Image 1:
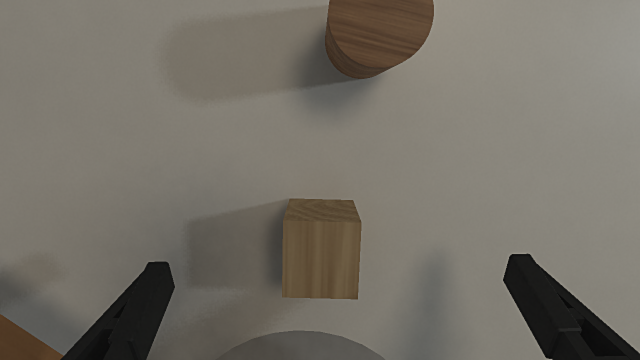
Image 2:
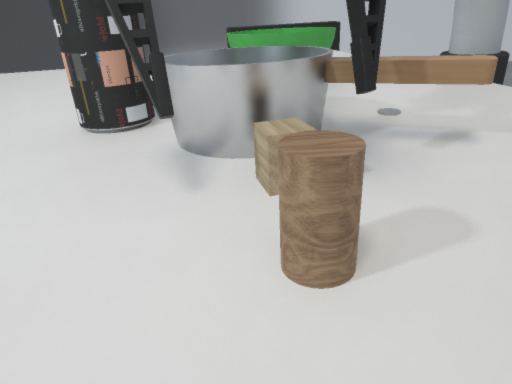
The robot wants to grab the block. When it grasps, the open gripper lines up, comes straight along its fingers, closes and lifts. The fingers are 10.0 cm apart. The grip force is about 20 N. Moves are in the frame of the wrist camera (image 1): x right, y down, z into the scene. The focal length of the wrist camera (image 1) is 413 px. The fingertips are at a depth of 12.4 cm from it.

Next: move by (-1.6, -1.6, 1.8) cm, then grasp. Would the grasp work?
Yes
